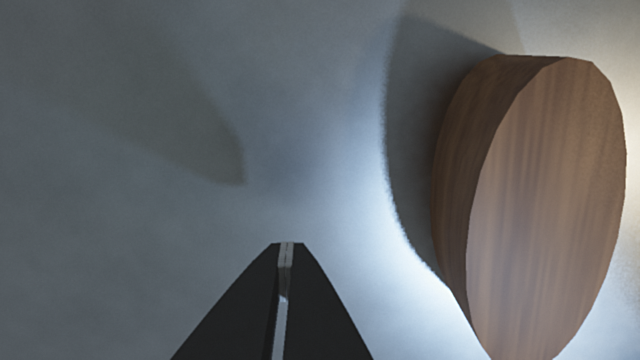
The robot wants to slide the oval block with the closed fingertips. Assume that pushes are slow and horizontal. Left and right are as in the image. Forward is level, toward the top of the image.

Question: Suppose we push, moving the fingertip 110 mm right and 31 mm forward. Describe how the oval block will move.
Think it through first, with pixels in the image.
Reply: The push goes from (288, 258) to (575, 186).
In the image, it goes mostly right.
The center of mass is at (510, 220). Projected to the push's height, it's at (530, 238).
The push's line passes above the center of mass.
Pushing right, above the center of mass, turns it clockwise.
Answer: It slides, and turns clockwise by about 35° (seen from above).
